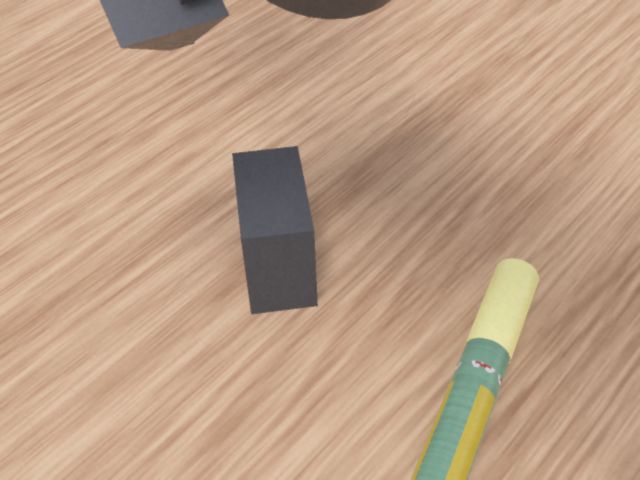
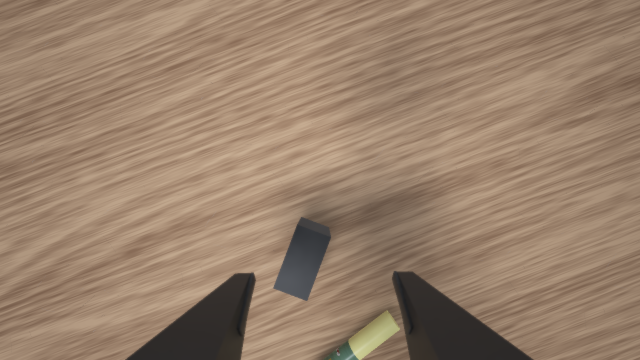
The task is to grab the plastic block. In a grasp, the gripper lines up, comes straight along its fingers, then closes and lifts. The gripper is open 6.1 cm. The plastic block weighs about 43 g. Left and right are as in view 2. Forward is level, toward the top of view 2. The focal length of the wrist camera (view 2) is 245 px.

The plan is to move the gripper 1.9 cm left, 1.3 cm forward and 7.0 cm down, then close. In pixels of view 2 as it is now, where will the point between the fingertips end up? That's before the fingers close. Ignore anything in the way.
(296, 221)

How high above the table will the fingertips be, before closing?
3.1 cm

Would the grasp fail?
No.

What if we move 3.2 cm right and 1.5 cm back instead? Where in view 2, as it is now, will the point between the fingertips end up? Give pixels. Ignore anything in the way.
(395, 310)

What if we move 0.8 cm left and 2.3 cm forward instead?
(305, 224)
